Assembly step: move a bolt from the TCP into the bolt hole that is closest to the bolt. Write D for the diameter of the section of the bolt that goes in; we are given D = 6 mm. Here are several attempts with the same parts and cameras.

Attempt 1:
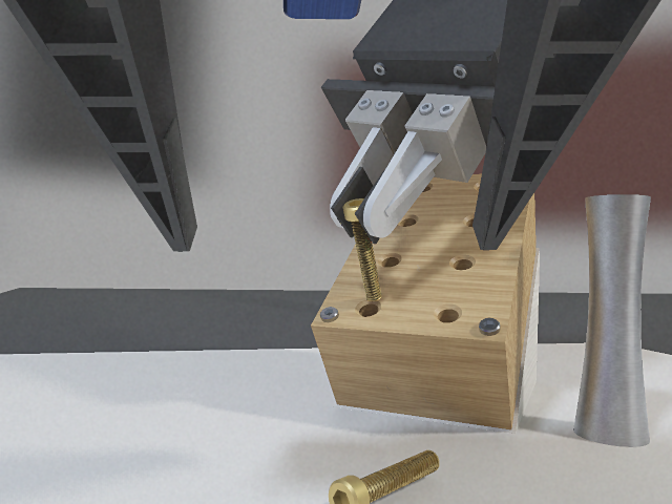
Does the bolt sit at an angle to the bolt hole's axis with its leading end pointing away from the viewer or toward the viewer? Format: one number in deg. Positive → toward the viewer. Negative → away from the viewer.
8
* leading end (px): (374, 297)
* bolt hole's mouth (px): (368, 307)

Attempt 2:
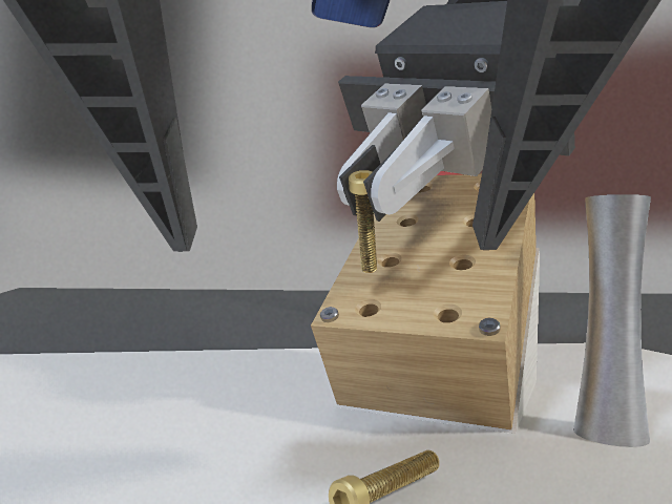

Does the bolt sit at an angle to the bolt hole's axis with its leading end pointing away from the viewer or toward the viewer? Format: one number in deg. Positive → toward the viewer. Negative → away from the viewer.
0
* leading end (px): (369, 268)
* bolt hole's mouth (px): (368, 307)

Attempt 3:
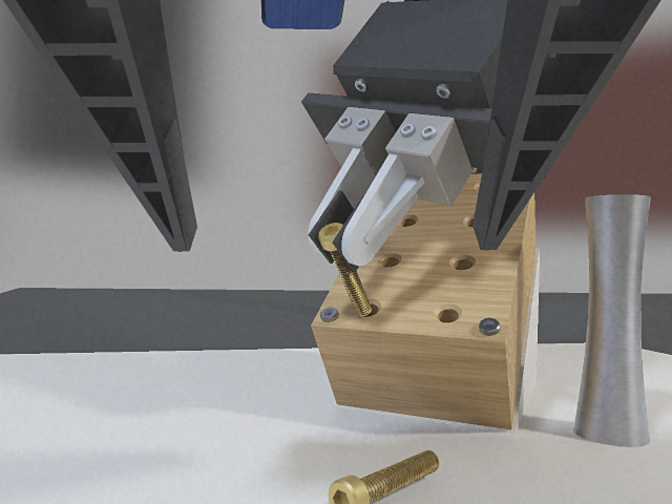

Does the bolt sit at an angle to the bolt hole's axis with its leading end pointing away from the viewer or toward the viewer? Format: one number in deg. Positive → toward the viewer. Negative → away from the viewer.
-3
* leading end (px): (363, 311)
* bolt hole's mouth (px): (368, 307)
